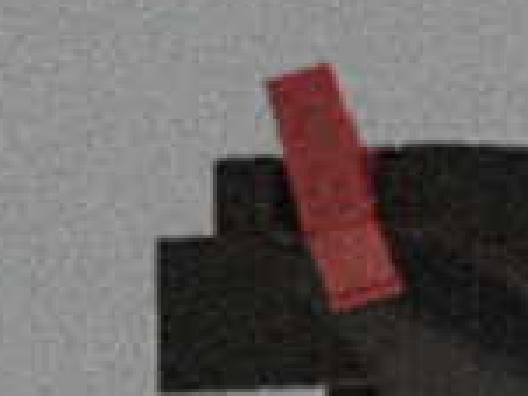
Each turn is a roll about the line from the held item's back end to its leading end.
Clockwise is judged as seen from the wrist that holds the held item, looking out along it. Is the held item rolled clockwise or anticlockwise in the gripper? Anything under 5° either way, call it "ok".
Clockwise
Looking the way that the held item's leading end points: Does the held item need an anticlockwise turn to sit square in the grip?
Yes
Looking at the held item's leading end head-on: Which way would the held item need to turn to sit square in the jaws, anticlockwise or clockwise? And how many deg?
Clockwise, 19.1°
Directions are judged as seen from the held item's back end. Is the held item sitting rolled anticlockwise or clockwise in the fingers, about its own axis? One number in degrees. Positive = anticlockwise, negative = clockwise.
-19.1
